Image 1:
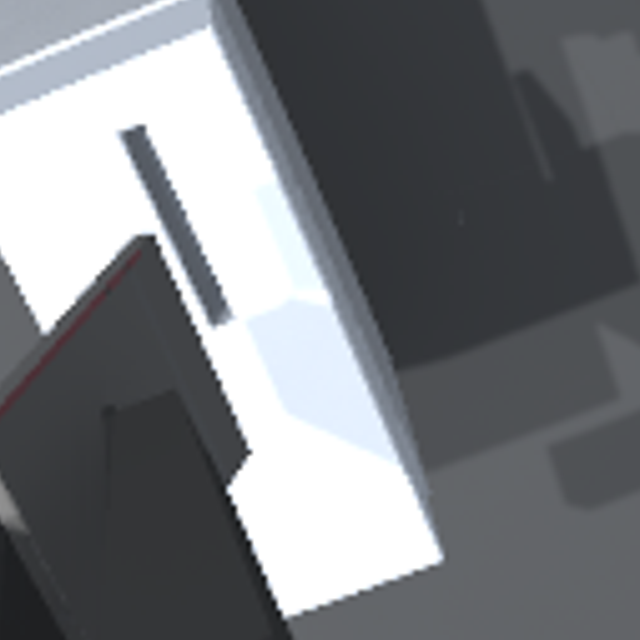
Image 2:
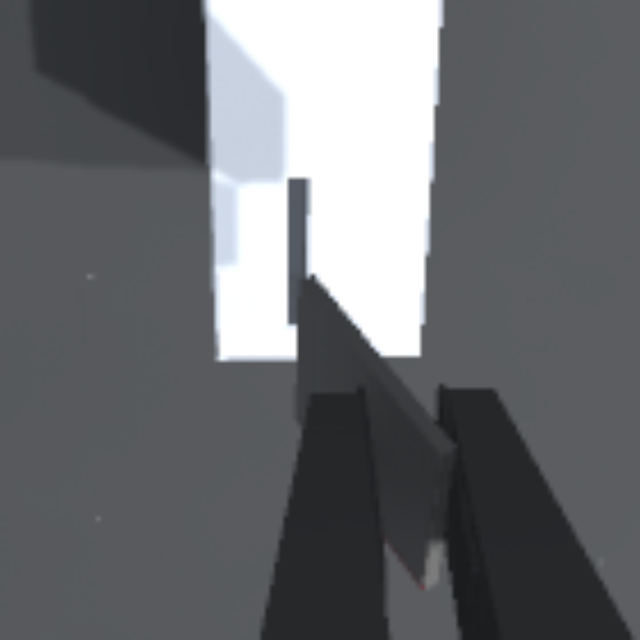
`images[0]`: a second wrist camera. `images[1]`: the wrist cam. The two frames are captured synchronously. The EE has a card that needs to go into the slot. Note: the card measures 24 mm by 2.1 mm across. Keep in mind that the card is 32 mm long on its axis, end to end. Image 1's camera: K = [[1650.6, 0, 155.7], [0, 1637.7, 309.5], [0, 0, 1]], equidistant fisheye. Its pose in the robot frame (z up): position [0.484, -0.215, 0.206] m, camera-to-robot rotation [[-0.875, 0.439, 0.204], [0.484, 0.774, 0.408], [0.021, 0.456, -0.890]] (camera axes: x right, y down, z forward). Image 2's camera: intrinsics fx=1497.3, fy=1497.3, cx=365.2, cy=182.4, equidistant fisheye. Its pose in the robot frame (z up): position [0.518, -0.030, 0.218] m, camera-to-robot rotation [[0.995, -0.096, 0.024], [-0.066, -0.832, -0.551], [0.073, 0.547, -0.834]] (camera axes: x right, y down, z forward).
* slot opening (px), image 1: (179,230)
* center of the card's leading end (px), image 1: (195,345)
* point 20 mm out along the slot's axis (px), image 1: (187,319)
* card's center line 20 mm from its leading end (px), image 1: (99,472)
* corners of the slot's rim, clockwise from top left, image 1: (119,133), (143,124), (236,321), (213,330)
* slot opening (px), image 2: (297,255)
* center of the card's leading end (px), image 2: (303,348)
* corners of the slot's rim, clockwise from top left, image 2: (287,180), (307,180), (306,324), (287,325)
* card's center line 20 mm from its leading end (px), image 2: (384,453)
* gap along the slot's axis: 22 mm
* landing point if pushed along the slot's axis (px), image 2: (297,245)
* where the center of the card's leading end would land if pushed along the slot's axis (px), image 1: (186,243)
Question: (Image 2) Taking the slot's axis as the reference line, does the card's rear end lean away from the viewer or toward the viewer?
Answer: away
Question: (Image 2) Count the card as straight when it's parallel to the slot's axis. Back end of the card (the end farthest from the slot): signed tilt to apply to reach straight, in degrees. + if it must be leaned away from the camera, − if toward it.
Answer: -6°
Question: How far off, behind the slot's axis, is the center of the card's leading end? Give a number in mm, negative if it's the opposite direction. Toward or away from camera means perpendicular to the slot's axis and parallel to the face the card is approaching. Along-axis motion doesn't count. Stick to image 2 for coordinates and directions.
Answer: -2
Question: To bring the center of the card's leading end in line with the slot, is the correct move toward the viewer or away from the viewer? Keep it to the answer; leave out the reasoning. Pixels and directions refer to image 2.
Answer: away
